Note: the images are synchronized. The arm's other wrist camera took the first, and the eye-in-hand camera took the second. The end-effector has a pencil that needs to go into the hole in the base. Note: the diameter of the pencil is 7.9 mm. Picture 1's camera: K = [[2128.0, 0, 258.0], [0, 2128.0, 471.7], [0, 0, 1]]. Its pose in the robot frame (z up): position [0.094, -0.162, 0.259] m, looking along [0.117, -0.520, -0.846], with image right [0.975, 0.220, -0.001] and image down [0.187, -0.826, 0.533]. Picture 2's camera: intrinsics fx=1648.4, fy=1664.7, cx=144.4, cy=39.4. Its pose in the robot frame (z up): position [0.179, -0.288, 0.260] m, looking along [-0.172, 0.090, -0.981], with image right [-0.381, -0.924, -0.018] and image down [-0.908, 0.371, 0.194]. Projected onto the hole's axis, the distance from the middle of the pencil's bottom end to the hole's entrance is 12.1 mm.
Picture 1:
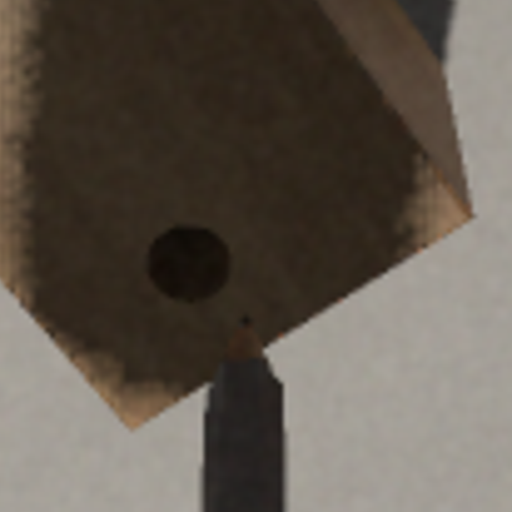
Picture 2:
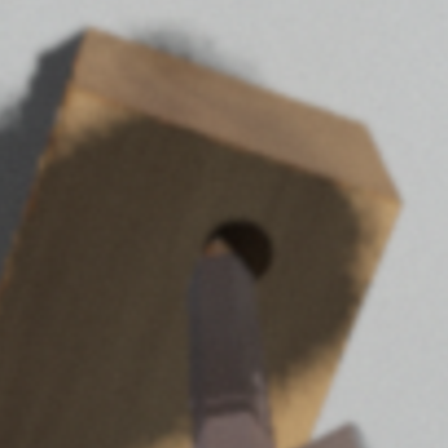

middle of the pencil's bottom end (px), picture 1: (245, 318)
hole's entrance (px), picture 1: (189, 264)
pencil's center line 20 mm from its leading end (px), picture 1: (244, 413)
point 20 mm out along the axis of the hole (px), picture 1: (183, 350)
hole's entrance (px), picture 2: (238, 252)
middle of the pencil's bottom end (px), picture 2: (216, 241)
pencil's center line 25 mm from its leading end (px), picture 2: (222, 311)
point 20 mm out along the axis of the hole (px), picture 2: (244, 304)
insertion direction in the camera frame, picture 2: [0.02, -0.19, 0.98]
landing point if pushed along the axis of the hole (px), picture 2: (214, 213)
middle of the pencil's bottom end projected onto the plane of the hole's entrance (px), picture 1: (246, 267)

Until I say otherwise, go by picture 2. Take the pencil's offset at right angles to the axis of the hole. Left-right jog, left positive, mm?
-2.8 mm

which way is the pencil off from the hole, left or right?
left

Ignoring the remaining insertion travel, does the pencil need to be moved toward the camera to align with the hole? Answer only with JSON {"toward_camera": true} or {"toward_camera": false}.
{"toward_camera": false}

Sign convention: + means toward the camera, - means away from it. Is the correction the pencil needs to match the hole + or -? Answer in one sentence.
The correction is -.
